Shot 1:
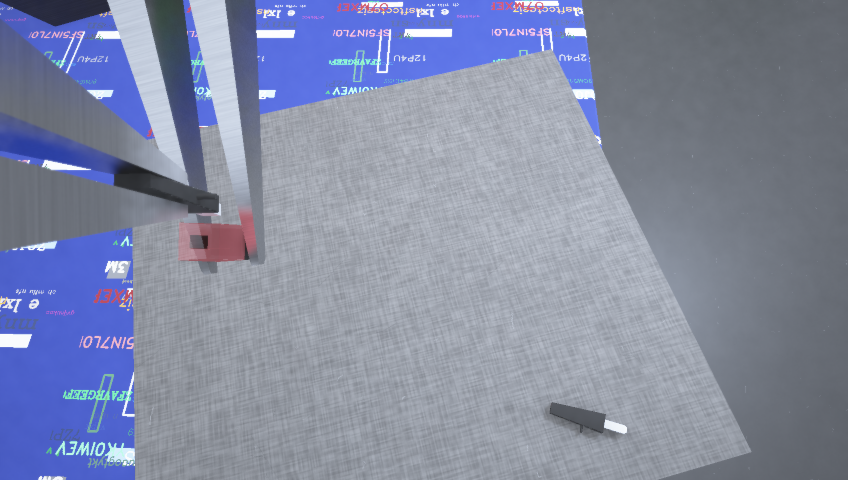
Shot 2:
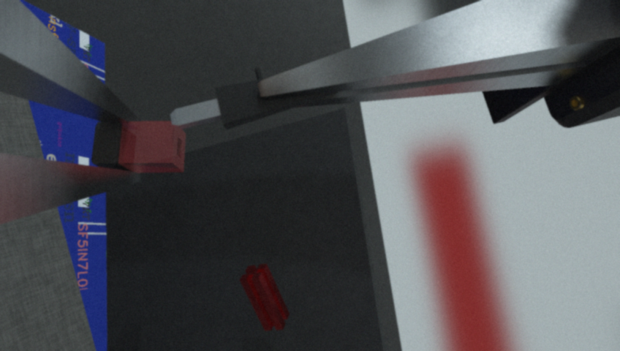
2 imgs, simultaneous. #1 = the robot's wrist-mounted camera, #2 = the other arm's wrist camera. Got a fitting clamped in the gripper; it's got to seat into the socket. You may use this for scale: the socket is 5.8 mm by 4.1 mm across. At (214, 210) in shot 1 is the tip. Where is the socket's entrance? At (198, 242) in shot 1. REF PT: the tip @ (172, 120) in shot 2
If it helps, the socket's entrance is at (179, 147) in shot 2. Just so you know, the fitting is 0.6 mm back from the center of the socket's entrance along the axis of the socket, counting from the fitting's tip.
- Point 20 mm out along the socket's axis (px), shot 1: (153, 242)
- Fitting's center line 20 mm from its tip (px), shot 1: (188, 201)
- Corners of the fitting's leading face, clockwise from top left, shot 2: (170, 114), (172, 117), (174, 126), (171, 124)
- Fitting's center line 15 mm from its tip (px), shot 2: (222, 108)
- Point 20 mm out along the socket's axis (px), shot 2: (243, 146)
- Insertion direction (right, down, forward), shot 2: [-1.00, 0.02, -0.03]
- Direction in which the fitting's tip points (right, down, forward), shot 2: [-0.97, 0.24, -0.02]
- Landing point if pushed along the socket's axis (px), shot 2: (170, 120)
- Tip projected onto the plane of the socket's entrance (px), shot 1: (215, 211)

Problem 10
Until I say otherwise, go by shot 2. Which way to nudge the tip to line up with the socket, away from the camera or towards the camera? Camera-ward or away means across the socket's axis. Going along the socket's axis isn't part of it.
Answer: Away

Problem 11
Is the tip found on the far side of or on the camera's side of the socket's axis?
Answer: Camera's side

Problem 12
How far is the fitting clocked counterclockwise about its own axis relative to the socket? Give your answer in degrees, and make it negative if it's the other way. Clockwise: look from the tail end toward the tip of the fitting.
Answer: 3

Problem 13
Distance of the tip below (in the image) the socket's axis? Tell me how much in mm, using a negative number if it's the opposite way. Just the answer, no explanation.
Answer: -8.0

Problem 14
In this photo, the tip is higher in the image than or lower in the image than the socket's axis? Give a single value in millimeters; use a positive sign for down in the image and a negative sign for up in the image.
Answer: -8.0

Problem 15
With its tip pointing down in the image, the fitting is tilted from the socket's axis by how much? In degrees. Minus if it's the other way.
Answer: 13

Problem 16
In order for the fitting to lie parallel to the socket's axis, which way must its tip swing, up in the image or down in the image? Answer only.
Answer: Up

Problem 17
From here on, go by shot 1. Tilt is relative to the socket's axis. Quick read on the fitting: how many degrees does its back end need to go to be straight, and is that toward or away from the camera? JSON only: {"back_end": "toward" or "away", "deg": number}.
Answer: {"back_end": "away", "deg": 13}

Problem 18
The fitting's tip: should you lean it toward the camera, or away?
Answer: toward

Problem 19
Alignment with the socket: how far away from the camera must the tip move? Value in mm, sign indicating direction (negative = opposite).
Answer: 4.8

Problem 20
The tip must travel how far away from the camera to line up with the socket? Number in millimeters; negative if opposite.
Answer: 4.8
